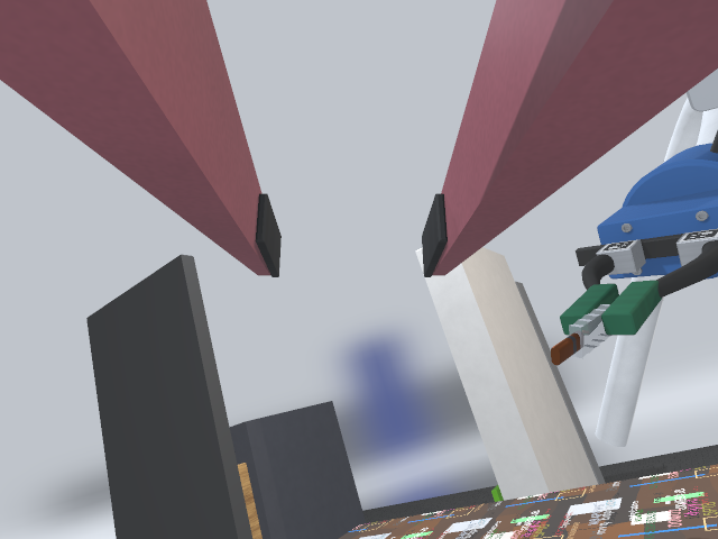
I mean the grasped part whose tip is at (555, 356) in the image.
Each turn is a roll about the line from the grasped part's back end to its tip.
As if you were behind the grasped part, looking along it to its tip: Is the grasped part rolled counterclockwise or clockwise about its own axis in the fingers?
Counterclockwise
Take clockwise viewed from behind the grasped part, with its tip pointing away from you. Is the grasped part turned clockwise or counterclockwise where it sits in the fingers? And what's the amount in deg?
Counterclockwise, 9 degrees
